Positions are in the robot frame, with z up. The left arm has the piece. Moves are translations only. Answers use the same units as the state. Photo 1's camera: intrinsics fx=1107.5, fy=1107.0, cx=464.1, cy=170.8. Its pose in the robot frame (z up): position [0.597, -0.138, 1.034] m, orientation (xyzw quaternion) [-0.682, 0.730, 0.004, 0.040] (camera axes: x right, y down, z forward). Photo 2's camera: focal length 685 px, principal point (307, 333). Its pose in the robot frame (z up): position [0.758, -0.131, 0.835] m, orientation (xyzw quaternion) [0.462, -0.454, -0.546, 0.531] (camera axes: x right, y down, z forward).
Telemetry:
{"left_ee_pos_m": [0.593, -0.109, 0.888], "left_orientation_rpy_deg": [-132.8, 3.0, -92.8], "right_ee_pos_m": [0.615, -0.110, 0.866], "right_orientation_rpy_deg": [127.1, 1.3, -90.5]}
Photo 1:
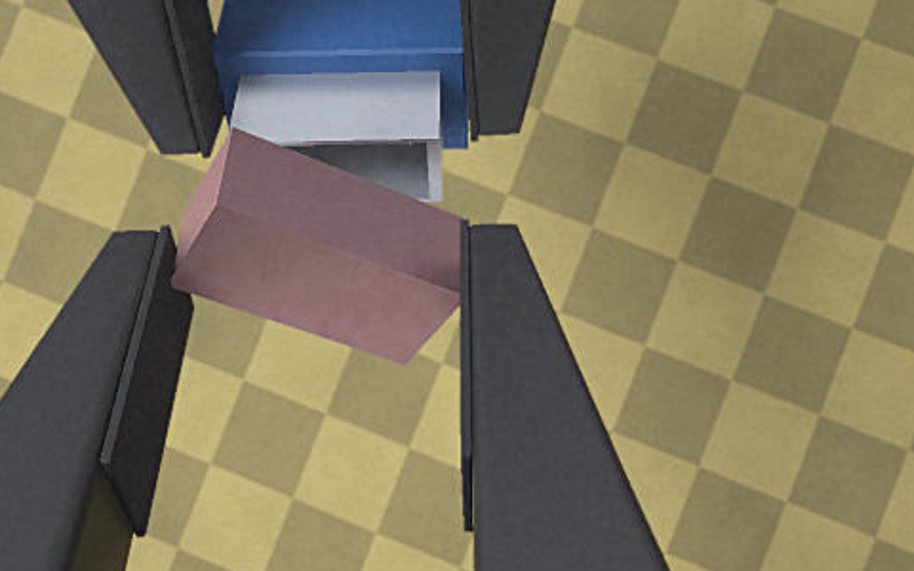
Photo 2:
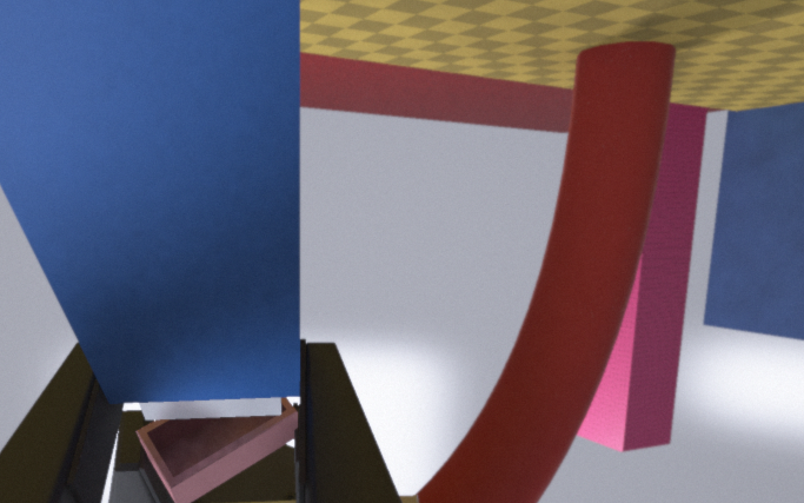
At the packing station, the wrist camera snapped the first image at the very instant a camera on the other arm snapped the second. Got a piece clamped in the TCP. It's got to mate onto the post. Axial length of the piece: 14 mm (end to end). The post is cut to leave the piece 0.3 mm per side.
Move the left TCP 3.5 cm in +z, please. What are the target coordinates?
[0.593, -0.109, 0.923]

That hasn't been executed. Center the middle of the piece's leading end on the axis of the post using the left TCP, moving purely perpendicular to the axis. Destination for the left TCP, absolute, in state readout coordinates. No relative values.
[0.591, -0.109, 0.886]
